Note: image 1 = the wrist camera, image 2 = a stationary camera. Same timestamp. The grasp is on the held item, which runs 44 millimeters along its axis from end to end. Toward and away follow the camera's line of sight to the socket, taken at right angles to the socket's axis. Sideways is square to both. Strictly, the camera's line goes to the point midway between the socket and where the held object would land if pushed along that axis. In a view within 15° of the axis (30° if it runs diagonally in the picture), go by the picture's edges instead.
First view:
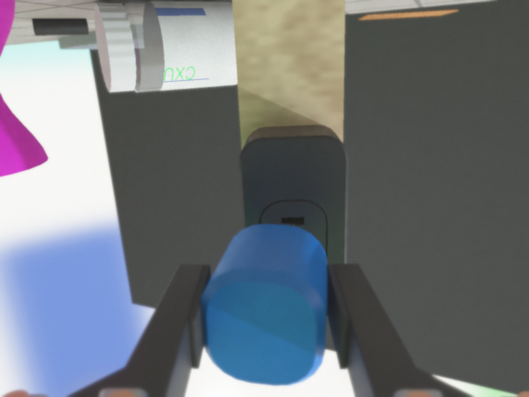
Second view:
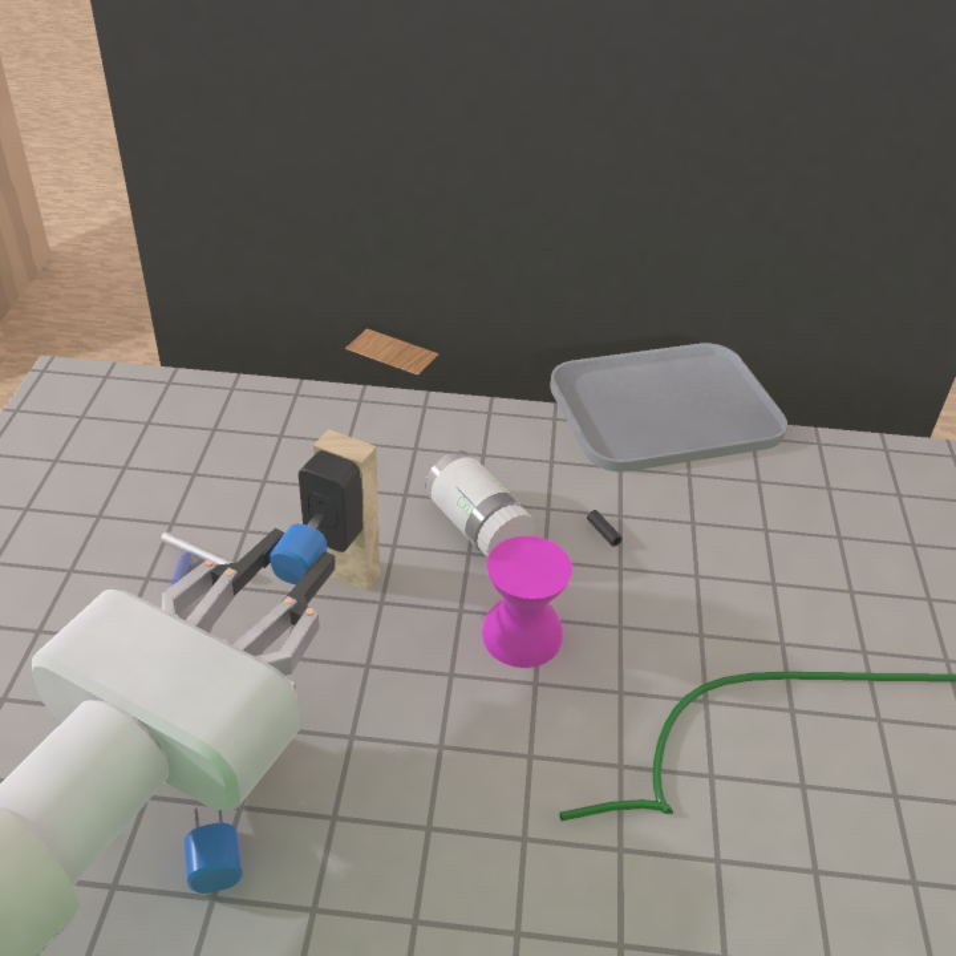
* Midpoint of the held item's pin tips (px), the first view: (283, 244)
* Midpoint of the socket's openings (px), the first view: (293, 239)
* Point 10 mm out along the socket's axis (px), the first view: (294, 253)
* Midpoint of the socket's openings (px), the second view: (322, 510)
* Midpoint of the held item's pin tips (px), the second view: (321, 521)
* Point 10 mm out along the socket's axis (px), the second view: (314, 520)
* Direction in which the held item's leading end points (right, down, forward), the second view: [0.34, -0.62, 0.71]
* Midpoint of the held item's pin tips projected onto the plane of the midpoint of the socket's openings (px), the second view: (327, 514)
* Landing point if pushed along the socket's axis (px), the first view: (283, 234)

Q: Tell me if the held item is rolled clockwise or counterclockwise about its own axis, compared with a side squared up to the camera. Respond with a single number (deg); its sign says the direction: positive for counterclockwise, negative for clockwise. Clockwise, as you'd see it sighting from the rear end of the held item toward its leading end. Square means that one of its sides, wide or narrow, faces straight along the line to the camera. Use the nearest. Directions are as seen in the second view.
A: 24

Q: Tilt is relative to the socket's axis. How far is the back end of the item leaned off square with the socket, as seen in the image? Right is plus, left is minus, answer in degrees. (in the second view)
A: 6°

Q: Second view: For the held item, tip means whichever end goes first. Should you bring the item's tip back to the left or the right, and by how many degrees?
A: The right, 6°

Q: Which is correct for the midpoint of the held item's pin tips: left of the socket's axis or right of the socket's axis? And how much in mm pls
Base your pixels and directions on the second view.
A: Right, 3.6 mm

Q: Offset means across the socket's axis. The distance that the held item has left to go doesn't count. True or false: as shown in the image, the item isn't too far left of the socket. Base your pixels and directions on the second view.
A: True

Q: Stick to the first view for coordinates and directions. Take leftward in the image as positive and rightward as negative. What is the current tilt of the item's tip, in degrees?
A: -6°

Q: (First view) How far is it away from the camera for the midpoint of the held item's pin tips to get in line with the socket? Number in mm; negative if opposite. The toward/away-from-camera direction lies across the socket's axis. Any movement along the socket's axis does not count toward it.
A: 1.7
